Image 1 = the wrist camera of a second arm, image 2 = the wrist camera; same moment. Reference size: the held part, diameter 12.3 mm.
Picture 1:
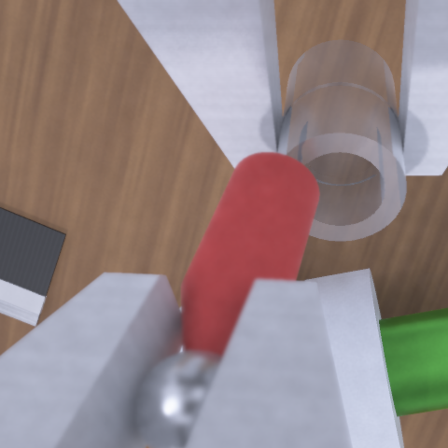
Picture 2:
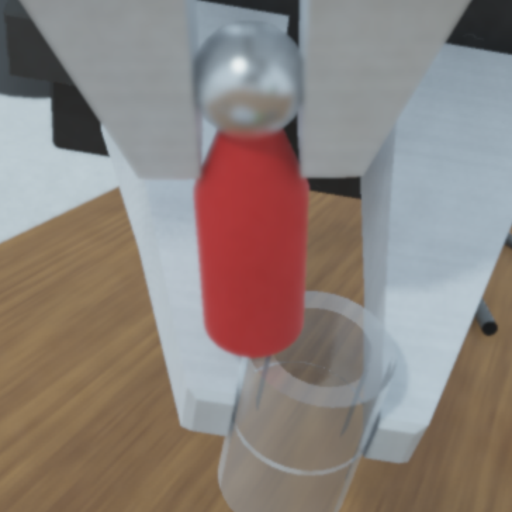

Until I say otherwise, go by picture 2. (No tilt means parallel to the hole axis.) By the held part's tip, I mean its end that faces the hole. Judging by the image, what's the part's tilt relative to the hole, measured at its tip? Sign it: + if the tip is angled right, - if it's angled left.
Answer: 8°
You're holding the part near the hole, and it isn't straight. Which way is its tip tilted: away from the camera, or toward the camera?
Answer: away
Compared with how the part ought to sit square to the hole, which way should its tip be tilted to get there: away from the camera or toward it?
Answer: Toward it
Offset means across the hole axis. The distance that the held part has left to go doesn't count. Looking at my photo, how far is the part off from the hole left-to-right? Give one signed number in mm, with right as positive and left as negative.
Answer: -9 mm
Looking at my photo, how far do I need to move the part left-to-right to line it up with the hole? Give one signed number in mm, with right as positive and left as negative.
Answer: +9 mm
